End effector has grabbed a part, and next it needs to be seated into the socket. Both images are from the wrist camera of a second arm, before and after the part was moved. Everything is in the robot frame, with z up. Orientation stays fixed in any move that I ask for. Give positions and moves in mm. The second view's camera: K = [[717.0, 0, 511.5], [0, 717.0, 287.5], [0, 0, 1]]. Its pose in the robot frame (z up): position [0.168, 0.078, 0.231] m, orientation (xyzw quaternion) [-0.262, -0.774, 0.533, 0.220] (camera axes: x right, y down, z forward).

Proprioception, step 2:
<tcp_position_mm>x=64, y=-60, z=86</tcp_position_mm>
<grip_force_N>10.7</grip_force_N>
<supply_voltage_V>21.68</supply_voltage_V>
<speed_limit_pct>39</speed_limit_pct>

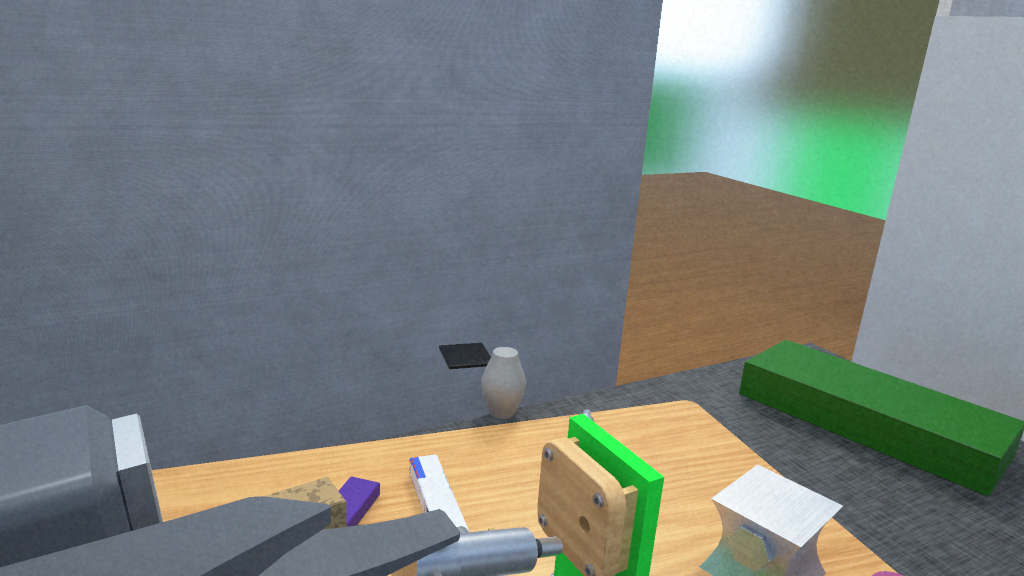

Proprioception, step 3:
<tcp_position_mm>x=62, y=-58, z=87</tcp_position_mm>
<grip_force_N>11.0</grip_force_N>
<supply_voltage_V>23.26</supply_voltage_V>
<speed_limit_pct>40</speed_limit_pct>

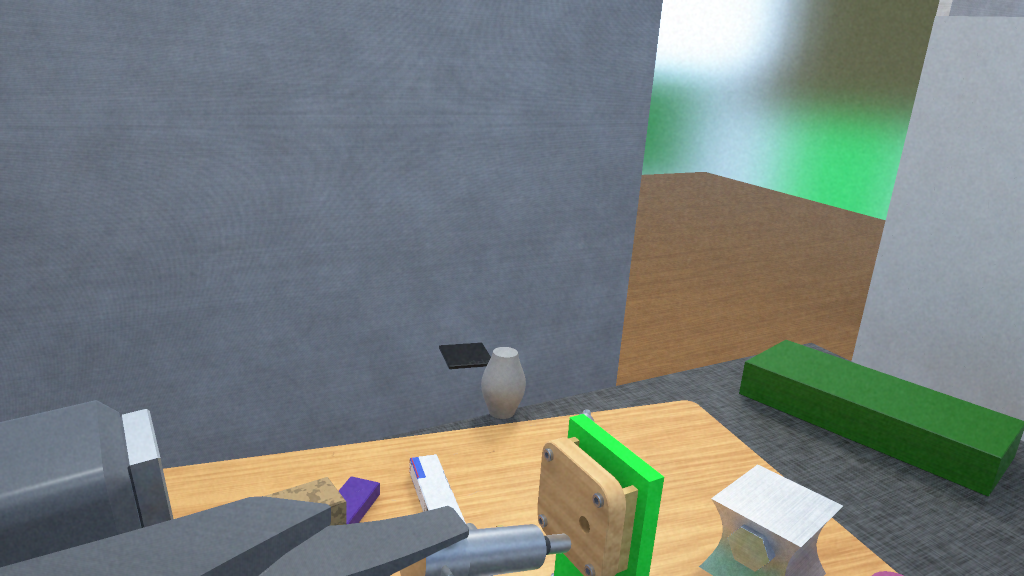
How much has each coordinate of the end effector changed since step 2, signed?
x=-2, y=2, z=1
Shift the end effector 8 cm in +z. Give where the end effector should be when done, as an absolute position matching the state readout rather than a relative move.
x=62, y=-58, z=167
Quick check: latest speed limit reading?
40%
